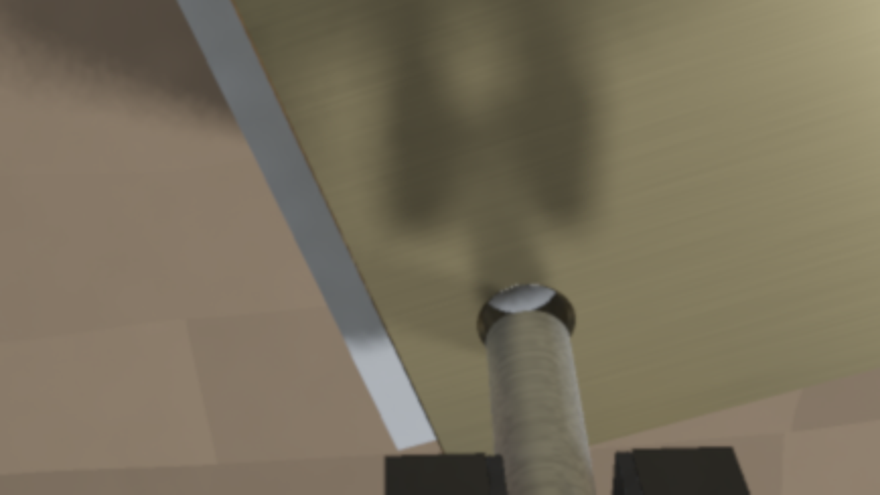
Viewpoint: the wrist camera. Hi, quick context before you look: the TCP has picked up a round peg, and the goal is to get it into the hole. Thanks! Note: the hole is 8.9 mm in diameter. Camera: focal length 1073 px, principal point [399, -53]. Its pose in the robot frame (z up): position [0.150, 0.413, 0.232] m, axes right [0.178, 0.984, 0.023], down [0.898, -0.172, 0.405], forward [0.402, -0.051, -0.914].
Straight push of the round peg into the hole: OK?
No. Tilt the round peg's rear end 2.2 degrees right, pivoting on its tip. Move the round peg 1.3 mm closer to the camera. Then push it straight in.

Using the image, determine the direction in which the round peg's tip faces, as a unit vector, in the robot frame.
[0.00, 0.04, -1.00]

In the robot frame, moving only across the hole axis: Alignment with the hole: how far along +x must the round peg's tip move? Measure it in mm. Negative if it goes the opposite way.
-1.3

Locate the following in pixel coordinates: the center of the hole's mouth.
[526, 323]

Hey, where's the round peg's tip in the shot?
[526, 334]

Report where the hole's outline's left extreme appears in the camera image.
[484, 329]

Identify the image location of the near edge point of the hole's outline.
[520, 290]

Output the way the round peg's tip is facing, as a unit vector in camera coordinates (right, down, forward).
[0.02, -0.41, 0.91]

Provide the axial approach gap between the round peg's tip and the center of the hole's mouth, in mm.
0.3 mm

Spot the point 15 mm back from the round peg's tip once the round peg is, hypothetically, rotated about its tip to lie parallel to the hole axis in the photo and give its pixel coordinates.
[548, 455]

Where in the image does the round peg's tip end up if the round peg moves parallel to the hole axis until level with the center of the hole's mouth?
[526, 332]
